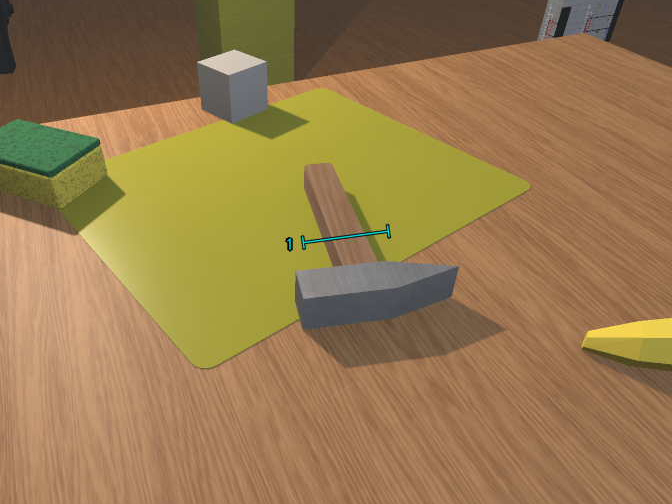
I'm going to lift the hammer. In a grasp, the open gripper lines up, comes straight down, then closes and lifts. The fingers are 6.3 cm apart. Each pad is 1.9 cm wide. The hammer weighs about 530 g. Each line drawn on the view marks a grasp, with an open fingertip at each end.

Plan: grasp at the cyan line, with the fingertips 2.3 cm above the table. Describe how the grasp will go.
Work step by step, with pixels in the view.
Open fingertips: (303, 242) and (388, 231)
Way in: clear.
Between the pads: nothing. They close 0.2 cm short of it.
Answer: The fingers miss it, and close on air.
